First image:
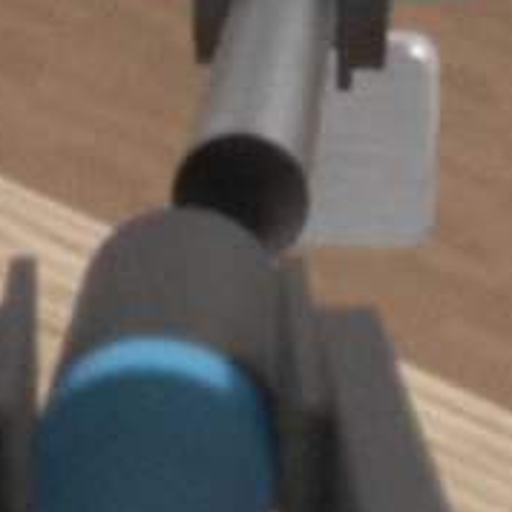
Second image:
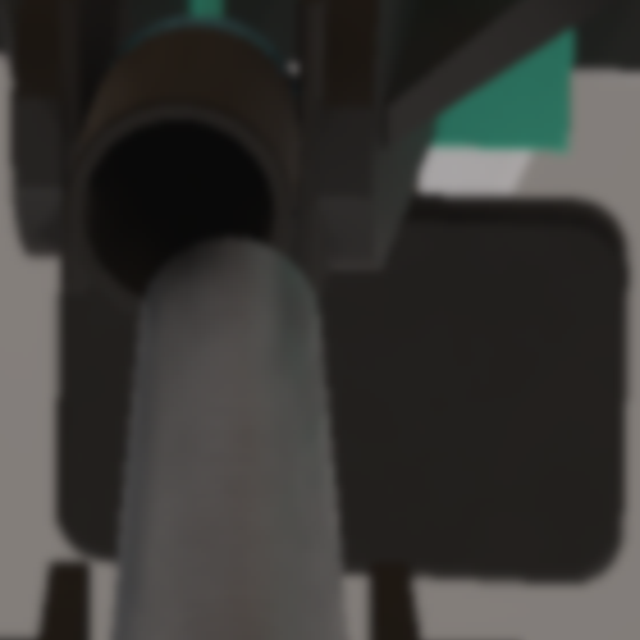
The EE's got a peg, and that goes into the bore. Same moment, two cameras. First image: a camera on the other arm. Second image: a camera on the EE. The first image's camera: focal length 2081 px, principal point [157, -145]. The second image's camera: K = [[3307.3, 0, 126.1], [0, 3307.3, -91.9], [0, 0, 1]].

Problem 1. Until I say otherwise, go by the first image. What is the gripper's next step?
Swing the peg's rear end 2° to the left, pivoting on its tip. Shift the peg 3.1 mm to the left and 4.4 mm away from the viewer. Then push it straight in.
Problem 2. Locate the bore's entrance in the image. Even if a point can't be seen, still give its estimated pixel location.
[182, 304]
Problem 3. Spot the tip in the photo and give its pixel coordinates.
[240, 199]
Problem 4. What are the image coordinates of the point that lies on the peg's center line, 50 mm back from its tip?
[278, 34]
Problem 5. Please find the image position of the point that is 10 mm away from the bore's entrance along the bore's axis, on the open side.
[190, 254]
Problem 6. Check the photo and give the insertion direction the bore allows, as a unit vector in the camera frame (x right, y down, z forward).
[-0.08, 0.17, -0.98]
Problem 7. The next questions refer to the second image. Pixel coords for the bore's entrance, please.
[178, 212]
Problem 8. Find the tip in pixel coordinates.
[229, 325]
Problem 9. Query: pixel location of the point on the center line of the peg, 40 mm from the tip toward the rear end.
[229, 565]
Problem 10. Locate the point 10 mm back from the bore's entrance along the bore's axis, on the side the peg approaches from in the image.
[169, 254]
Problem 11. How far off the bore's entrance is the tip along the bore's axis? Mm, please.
11.4 mm
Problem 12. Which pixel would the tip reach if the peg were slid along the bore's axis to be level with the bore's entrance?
[236, 274]
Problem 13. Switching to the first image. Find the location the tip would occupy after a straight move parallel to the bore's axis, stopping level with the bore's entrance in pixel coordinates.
[233, 253]
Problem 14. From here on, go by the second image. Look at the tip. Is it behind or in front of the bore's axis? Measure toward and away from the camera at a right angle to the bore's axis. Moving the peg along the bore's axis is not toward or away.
behind
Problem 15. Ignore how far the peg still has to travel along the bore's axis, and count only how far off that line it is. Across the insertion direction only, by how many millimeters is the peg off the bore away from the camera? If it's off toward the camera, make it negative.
+3.3 mm
